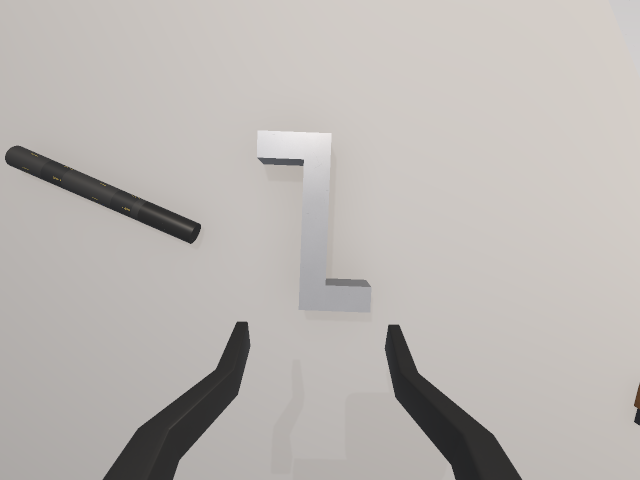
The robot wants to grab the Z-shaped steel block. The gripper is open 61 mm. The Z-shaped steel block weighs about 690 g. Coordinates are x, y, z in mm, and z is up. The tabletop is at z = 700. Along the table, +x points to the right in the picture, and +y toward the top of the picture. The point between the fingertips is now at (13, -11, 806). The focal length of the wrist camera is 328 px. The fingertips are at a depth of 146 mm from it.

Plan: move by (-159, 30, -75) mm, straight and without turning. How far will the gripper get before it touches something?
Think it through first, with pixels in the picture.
Path of the gripper's tip: (317, 335) to (79, 252)
Height above the table: 106 mm to 31 mm
Nothing is in the way.
Answer: All the way

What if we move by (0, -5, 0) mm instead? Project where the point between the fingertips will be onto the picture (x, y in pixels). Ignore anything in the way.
(317, 346)

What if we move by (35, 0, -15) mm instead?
(389, 325)

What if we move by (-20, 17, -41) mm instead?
(282, 280)

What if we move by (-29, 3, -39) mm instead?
(267, 305)
